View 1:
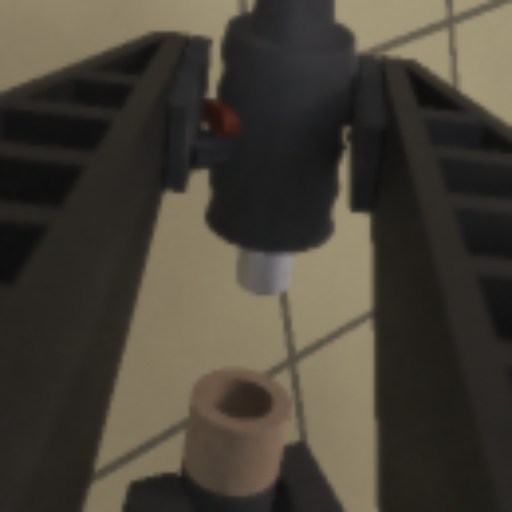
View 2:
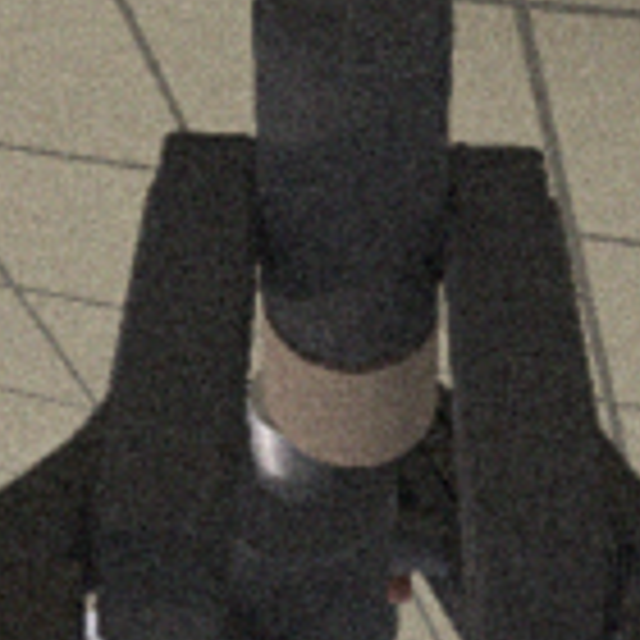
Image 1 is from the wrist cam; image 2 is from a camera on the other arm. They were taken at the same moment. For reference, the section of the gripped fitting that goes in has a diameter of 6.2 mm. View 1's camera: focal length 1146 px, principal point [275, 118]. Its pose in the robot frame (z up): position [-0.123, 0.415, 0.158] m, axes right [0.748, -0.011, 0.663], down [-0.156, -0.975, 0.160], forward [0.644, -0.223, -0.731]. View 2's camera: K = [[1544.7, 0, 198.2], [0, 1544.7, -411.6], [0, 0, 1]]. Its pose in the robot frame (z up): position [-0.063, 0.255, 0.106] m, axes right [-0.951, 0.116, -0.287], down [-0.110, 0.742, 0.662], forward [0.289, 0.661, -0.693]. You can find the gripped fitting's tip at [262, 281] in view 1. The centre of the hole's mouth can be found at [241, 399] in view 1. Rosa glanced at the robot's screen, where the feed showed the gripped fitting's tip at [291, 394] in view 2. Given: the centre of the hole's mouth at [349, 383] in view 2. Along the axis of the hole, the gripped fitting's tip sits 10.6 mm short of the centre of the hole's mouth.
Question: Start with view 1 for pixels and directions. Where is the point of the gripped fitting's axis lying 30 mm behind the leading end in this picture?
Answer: [291, 26]
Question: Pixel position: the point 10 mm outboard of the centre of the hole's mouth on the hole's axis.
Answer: [255, 322]
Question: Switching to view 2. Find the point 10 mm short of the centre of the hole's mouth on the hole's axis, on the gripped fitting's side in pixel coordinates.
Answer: [348, 479]
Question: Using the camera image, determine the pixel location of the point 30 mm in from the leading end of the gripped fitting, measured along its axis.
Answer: [311, 624]
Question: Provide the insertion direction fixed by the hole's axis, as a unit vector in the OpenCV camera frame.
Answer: [-0.04, -0.88, -0.47]
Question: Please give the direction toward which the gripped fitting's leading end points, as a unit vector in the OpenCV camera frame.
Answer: [-0.08, -0.87, -0.49]
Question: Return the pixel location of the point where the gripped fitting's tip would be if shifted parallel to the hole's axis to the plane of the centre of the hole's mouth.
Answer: [289, 293]
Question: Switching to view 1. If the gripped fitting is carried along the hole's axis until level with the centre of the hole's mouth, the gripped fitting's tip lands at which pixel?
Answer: [249, 359]
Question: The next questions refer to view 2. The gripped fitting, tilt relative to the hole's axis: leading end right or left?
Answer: Left
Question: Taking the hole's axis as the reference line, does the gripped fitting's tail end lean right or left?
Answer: Right
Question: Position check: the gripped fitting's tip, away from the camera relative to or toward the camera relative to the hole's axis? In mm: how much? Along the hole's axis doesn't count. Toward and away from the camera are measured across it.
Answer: Away, 6.4 mm
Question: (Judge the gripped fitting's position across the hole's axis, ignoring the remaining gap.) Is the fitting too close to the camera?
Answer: No.
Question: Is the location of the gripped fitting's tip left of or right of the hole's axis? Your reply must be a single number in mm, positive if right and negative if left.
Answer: -3.9
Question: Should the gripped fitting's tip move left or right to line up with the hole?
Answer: Right
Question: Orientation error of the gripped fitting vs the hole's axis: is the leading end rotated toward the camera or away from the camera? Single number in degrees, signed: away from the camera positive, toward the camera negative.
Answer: -2
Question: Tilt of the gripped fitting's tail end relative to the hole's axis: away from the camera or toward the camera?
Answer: Away
